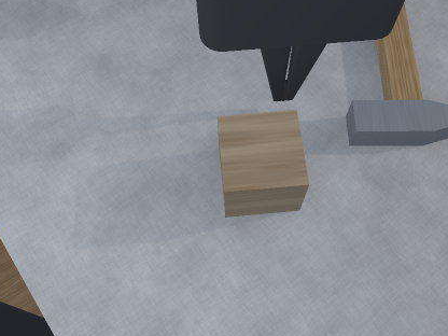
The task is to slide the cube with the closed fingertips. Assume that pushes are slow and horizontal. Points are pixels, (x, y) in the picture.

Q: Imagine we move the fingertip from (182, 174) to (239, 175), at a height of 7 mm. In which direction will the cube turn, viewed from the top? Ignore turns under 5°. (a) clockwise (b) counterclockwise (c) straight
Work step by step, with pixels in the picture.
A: In the picture, it goes mostly right.
The center of mass is at (259, 165). Projected to the push's height, it's at (258, 176).
The push's line passes through the center of mass.
Pushing right, through the center of mass, slides it with almost no turn.
Answer: c
